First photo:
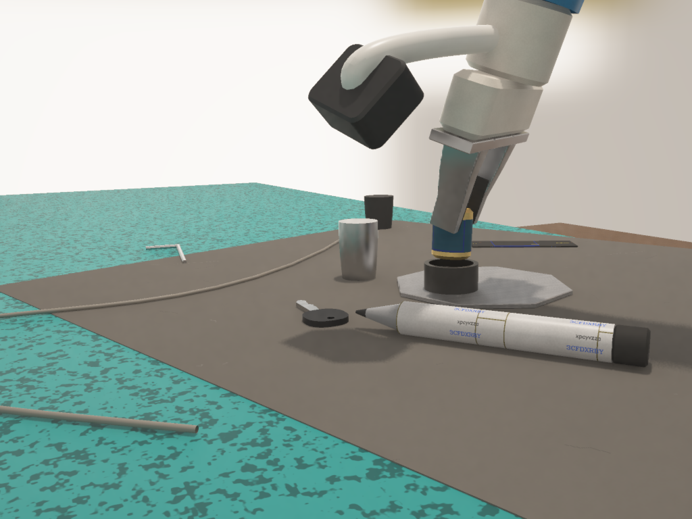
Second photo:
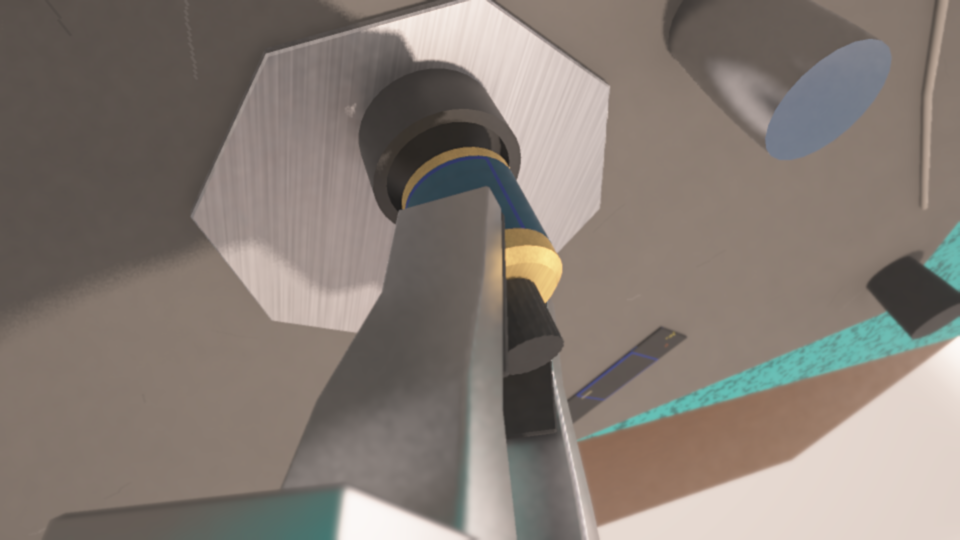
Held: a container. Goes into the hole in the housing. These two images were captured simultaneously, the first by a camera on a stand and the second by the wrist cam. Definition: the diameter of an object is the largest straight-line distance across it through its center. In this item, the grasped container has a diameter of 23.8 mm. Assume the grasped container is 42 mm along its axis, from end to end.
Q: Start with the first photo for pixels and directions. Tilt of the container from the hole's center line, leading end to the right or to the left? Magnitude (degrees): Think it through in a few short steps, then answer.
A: Leading end at [451, 257]
10 mm back along its center line: [451, 241]
If it were straight, that would be at [451, 241]
The difference has a component of 0.6 px to the right
At about 1.67 px/mm, that's 0.6 / 1.67 = 0.4 mm
Its back end leans asin(0.4 / 10) = 2° that way, so its leading end points to the left
Answer: left, 2°
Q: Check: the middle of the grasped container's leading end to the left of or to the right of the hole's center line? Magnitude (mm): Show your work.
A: Leading end at [451, 257], hole at [451, 262]
Gap along the axis ≈ 3.3 mm
Pushed straight in, it lands at [450, 262]
Its miss has a component of 0.2 px to the left
Scale that way ≈ 1.66 px/mm
Offset = 0.2 / 1.66 = 0.1 mm
Answer: left, 0.1 mm
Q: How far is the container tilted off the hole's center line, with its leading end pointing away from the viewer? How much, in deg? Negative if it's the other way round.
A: -3
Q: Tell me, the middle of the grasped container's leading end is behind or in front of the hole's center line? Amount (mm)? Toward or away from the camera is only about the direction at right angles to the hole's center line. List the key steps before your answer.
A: The first photo: leading end at [451, 257], hole at [451, 262]
The second photo: leading end at [454, 187], hole at [449, 177]
Let g be the gap along the axis, d the offset away from the first photo's camera, and s the offset to the right in the first photo
s ≈ -0.1 mm
In the first photo it looks 3.2 mm out along the axis: 0.98 g + 0.19 d = 3.2
In the second photo it looks 2.2 mm out along the axis: 0.67 g + 0.66 d + 0.34 s = 2.2
Solving: g = 3.2 mm, d = 0.1 mm
Answer: behind, 0.1 mm
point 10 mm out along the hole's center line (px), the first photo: [451, 246]
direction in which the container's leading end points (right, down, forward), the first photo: [-0.02, 0.99, 0.14]
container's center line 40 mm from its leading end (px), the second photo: [526, 345]
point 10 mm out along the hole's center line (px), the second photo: [464, 208]
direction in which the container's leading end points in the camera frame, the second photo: [-0.34, -0.76, 0.56]
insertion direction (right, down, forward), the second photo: [-0.33, -0.72, 0.61]
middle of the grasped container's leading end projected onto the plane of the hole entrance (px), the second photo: [450, 177]
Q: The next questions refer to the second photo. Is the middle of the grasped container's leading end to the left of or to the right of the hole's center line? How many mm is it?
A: right, 0.1 mm
